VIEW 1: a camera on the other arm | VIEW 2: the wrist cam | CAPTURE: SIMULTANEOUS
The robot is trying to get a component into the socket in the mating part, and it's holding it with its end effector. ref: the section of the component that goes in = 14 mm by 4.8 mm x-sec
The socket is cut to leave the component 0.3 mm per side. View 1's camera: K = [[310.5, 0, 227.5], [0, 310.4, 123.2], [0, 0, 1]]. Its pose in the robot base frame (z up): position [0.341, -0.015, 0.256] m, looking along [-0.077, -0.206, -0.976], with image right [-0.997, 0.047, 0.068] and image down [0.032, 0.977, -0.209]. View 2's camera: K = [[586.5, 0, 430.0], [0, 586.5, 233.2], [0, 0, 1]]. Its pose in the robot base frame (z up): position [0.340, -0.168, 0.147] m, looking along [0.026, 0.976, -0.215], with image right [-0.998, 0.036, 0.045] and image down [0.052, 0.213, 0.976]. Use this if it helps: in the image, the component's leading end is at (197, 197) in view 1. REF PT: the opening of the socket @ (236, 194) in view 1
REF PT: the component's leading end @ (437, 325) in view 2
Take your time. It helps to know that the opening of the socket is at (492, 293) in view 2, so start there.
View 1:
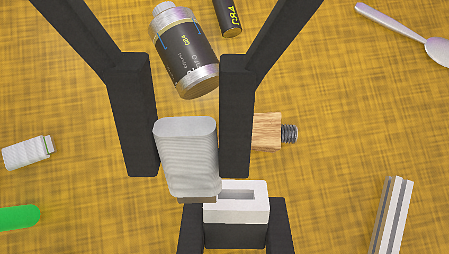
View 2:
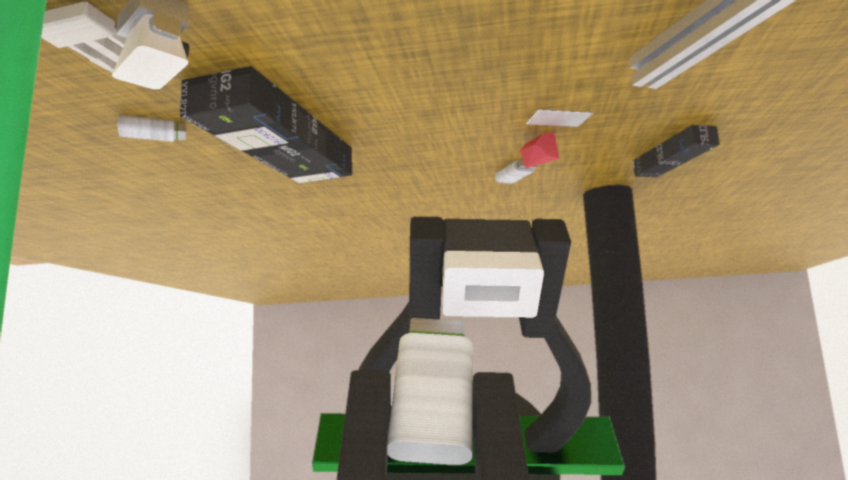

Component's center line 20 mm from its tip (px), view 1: (191, 161)
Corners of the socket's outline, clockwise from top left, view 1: (217, 189), (253, 189), (254, 199), (217, 199)
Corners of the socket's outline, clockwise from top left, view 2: (465, 284), (520, 285), (518, 301), (464, 300)
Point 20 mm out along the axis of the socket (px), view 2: (500, 347)
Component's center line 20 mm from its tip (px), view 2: (433, 390)
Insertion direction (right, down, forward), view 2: [-0.01, -0.55, 0.83]
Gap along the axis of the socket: 5.1 mm
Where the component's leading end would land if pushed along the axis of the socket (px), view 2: (437, 312)
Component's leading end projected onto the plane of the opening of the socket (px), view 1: (198, 207)
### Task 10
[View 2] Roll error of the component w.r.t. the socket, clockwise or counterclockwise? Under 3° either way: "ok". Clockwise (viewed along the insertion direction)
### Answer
ok
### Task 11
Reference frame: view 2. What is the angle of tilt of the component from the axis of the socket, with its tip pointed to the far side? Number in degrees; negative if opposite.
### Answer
-7.4
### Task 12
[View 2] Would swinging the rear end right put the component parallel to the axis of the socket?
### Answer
Yes
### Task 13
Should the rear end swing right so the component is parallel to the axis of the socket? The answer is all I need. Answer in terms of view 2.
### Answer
Yes
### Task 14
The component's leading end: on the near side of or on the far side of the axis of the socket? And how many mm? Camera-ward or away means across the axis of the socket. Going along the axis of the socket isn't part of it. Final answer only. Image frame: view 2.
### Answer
Far side, 5.1 mm
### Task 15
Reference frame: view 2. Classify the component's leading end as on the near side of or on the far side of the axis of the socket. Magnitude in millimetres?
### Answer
Far side, 5.1 mm
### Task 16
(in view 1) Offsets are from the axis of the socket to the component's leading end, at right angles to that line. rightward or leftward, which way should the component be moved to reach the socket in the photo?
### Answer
rightward
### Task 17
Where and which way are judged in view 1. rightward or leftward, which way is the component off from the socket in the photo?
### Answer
leftward
